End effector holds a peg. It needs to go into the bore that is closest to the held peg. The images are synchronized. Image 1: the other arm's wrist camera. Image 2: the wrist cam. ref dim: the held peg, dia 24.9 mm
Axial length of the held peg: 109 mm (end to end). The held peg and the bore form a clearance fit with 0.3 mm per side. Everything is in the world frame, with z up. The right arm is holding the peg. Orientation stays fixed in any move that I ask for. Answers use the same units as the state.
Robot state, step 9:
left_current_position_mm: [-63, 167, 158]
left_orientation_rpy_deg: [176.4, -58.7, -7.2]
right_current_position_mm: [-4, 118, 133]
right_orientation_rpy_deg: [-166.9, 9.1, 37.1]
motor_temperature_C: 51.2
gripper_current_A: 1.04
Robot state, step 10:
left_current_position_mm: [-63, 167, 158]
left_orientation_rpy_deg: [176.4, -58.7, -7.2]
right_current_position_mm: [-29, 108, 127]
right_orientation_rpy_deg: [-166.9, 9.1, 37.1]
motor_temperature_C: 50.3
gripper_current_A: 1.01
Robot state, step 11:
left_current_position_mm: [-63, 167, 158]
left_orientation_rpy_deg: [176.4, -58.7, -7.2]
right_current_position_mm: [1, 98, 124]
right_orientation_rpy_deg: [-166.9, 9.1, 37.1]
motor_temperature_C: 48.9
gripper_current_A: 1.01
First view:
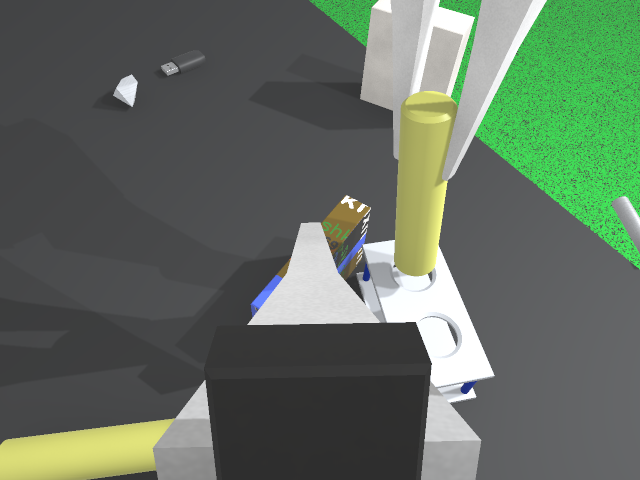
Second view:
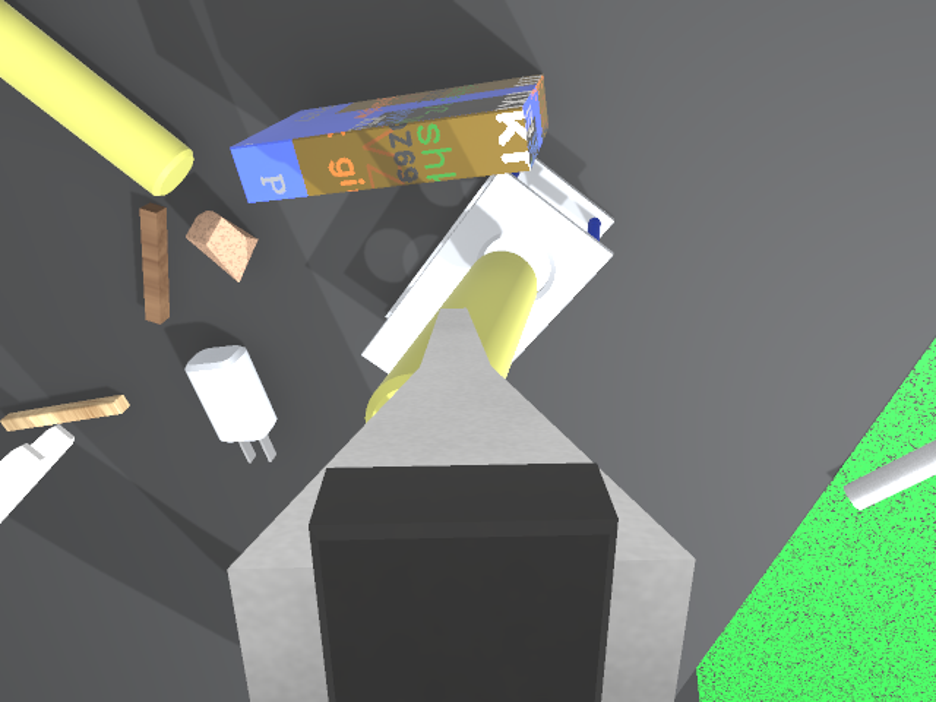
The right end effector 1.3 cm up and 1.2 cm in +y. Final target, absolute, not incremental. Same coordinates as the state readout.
[1, 110, 137]
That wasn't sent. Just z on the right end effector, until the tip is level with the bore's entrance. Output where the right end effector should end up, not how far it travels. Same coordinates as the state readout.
[1, 98, 111]
